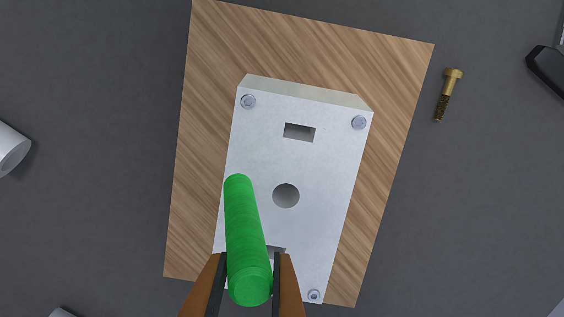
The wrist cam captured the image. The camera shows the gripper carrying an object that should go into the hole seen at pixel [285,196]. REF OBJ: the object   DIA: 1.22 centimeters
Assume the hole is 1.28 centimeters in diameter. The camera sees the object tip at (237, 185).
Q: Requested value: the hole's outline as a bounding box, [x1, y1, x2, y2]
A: [272, 183, 299, 208]
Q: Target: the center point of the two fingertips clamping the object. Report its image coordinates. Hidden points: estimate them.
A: (250, 261)
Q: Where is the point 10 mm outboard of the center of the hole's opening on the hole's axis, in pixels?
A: (285, 205)
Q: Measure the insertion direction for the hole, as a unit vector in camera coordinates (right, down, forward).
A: [0.01, -0.33, 0.94]
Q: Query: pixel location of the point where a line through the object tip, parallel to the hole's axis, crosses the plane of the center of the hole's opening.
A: (240, 174)
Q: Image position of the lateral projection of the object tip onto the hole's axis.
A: (285, 208)
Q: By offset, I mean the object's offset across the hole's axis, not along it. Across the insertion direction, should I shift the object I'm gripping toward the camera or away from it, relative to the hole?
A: I should shift it away from the camera.
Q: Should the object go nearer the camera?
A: No
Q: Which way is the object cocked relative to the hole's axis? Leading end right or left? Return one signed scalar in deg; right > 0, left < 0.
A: -9.4
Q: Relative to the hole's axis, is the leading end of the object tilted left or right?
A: left
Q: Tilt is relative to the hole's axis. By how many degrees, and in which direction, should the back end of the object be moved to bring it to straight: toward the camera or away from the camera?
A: 2.4°, away from the camera
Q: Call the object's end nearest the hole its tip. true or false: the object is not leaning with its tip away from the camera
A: false
